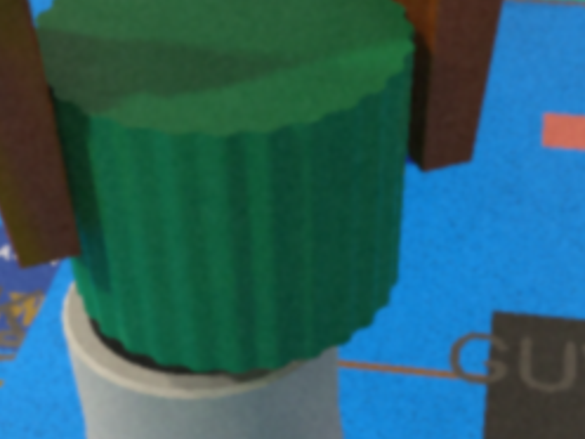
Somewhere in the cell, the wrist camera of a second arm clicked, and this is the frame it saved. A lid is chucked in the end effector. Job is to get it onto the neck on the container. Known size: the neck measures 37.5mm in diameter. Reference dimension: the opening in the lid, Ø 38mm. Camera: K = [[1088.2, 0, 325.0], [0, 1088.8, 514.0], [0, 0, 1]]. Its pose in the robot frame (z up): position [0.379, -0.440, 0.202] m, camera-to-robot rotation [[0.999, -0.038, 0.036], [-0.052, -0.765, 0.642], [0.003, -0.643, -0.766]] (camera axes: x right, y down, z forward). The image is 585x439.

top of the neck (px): (201, 298)
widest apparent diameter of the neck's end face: 266 px
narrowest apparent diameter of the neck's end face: 168 px
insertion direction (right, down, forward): [0.00, 0.64, 0.77]
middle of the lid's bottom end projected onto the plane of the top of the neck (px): (239, 290)
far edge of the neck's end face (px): (195, 220)
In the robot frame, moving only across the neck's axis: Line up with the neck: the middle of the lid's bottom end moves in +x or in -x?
-x
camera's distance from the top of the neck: 15.1 cm
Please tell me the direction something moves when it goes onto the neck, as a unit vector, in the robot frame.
[0.00, 0.00, -1.00]
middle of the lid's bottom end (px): (237, 263)
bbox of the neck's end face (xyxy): [68, 219, 333, 389]
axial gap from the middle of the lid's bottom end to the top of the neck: 4.4 mm
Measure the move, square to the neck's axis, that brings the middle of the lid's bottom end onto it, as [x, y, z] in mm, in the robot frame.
[-5.2, -1.5, 0.0]
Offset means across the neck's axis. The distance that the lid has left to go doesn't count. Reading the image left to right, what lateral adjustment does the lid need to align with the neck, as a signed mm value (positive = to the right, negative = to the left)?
-5.3 mm
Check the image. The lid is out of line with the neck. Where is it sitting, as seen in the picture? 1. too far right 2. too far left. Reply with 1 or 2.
1
